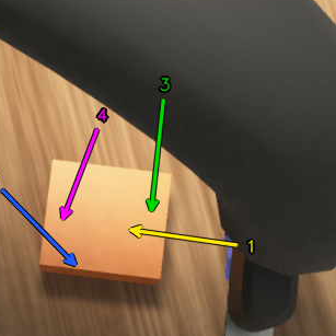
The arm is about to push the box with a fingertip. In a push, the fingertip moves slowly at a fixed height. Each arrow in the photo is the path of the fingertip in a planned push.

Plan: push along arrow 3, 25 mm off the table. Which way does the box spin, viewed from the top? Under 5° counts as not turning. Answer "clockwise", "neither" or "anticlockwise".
clockwise
